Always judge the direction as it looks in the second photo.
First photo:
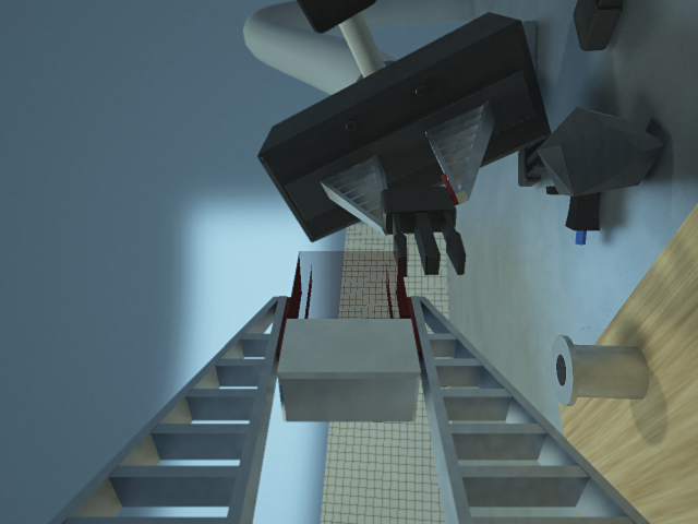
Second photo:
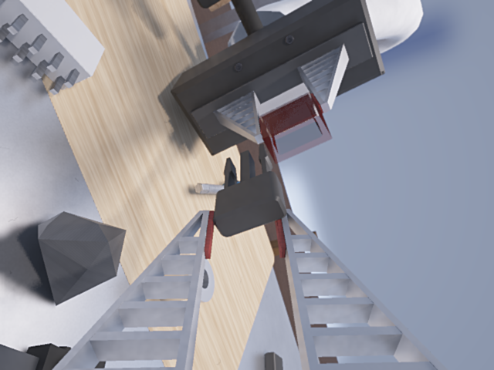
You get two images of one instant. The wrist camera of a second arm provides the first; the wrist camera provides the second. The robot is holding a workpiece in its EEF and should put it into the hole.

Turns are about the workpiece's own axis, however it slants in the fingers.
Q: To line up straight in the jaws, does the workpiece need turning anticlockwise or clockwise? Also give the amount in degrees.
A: clockwise, 24°
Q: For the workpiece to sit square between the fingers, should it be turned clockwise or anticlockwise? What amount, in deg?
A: clockwise, 24°
